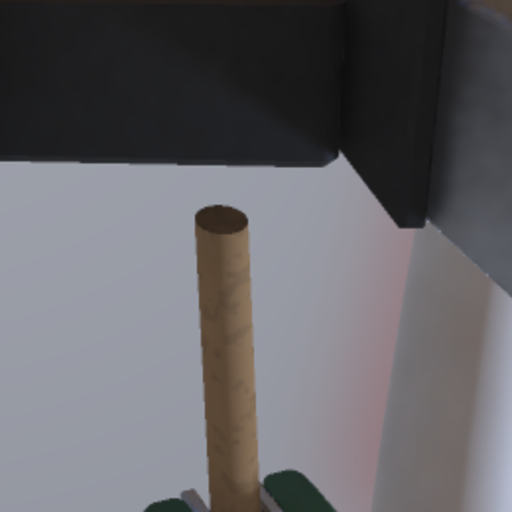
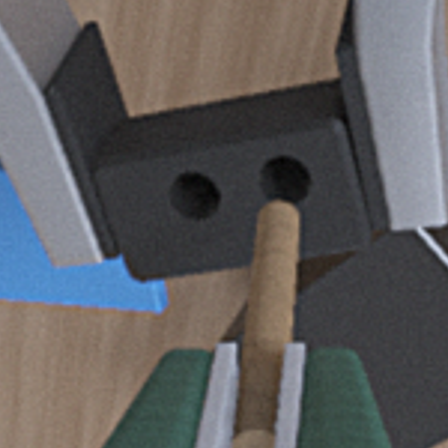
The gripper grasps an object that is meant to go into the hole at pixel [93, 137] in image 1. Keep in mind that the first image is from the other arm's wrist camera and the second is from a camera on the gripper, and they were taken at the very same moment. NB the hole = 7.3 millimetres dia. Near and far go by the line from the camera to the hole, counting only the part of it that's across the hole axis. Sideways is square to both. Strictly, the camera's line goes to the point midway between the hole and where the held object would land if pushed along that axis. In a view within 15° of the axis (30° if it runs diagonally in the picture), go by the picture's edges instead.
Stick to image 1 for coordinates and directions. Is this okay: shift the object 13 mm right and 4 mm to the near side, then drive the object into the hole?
No. That move goes the wrong way. Swing the object's rear end 4° left and 7° to the near side, pivoting on its tip. Move the object 13 mm left and 4 mm to the near side. Then slide it straight in.
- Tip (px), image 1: [221, 219]
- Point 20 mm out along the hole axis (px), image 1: [90, 323]
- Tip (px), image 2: [278, 219]
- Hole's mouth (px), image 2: [195, 196]
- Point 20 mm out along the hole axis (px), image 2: [159, 266]
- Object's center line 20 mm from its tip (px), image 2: [270, 308]
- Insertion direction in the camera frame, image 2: [0.12, -0.56, 0.82]
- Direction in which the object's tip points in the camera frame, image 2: [0.00, -0.63, 0.78]
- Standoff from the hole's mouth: 9 mm
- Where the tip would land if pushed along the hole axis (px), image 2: [290, 189]
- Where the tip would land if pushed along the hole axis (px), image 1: [223, 134]
